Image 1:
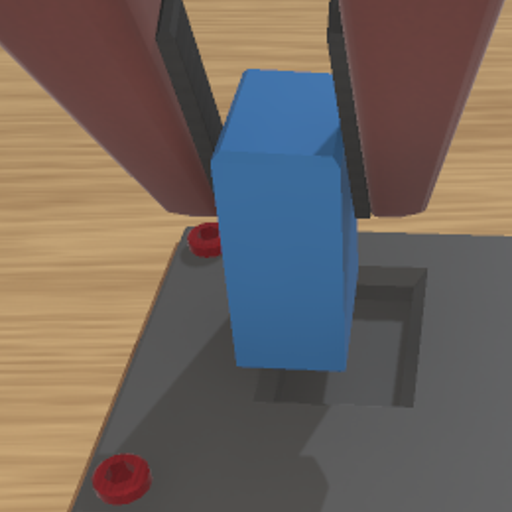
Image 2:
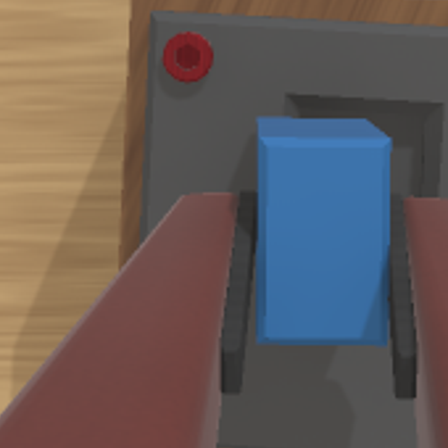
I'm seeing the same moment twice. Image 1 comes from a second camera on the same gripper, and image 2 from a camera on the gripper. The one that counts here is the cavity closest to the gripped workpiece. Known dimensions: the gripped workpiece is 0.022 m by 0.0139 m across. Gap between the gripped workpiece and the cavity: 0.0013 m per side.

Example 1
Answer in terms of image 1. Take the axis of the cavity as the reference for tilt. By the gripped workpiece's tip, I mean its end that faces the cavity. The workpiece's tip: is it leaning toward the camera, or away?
toward

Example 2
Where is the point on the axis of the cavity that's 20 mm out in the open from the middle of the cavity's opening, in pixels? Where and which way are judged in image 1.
(333, 207)

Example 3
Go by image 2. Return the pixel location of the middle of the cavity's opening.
(357, 207)

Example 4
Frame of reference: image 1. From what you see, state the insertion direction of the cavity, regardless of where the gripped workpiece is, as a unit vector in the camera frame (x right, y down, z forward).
[0.00, 0.69, 0.73]

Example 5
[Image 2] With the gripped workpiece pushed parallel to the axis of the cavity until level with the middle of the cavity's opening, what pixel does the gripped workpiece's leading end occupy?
(310, 201)

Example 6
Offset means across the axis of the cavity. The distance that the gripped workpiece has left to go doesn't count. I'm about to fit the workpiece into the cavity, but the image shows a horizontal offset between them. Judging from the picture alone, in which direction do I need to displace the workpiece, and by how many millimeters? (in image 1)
Right, 5.9 mm.

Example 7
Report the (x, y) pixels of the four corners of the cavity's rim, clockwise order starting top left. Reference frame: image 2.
(299, 109), (427, 117), (416, 305), (288, 296)

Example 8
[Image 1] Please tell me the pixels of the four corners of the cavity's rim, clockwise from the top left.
(300, 272), (413, 275), (399, 396), (271, 391)

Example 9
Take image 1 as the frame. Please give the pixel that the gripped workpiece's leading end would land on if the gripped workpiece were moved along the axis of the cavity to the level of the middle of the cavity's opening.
(302, 326)

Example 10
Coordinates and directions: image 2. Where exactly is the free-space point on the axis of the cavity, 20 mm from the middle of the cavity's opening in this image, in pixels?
(362, 240)

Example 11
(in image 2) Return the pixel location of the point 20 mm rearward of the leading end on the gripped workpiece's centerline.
(318, 226)

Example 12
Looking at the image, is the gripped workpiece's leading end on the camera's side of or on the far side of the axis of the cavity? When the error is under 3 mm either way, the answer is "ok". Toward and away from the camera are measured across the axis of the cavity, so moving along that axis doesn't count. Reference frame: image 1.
ok

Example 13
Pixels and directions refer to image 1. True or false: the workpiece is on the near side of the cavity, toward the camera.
False

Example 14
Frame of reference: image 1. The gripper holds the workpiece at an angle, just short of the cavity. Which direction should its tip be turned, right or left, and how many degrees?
Right, 4 degrees

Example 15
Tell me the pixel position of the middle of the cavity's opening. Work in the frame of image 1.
(346, 330)

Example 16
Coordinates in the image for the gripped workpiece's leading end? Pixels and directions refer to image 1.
(301, 321)

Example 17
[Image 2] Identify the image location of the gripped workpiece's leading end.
(309, 202)

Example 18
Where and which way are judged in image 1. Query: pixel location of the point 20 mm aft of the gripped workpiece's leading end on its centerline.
(293, 193)

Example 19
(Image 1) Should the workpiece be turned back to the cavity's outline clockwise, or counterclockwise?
clockwise

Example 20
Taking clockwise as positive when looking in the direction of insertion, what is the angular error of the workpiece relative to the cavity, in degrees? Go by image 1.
-2°
